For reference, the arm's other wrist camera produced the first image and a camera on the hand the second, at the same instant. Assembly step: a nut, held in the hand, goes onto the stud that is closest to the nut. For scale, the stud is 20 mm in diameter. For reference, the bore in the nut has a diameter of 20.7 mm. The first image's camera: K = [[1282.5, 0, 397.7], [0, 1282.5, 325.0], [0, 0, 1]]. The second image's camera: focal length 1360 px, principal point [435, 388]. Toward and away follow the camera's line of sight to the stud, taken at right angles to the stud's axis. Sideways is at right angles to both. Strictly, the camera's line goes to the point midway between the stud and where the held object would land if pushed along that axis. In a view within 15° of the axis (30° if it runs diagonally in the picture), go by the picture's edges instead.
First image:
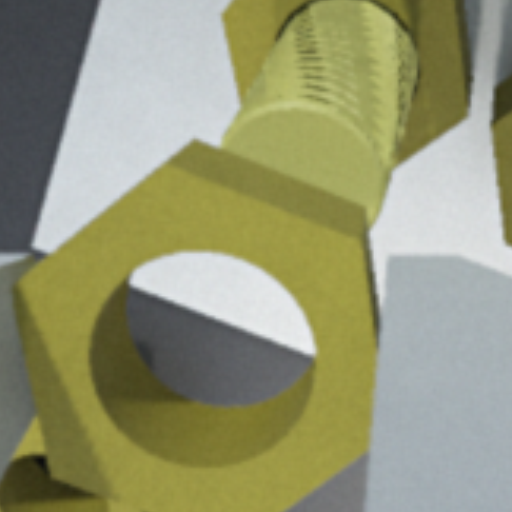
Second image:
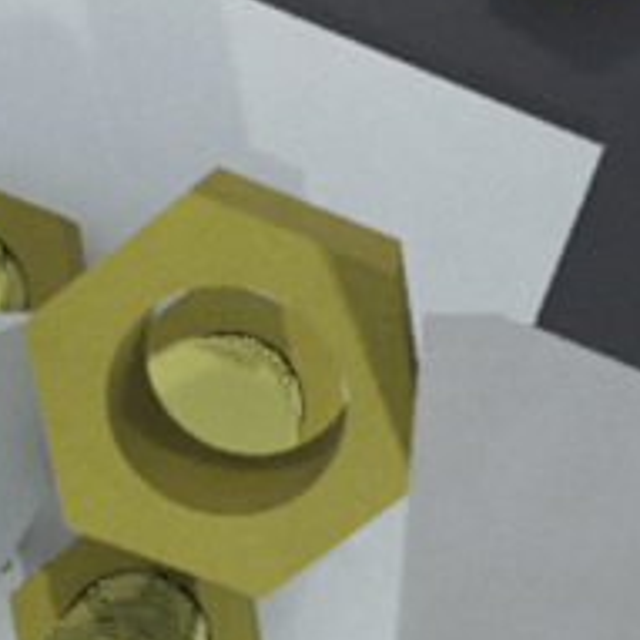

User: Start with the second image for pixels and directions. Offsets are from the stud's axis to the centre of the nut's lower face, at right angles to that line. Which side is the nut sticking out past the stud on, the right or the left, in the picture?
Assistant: right

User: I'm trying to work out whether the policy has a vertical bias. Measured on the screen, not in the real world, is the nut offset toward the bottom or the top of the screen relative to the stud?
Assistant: Top

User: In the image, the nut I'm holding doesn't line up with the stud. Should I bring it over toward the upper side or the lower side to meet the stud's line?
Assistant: lower

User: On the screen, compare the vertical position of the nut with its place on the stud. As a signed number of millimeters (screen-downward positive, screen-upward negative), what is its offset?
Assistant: -8 mm

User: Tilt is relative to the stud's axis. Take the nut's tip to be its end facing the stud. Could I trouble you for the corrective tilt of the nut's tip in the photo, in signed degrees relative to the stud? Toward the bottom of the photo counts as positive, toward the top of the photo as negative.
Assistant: +13.7°

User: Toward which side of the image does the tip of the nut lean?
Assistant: Right
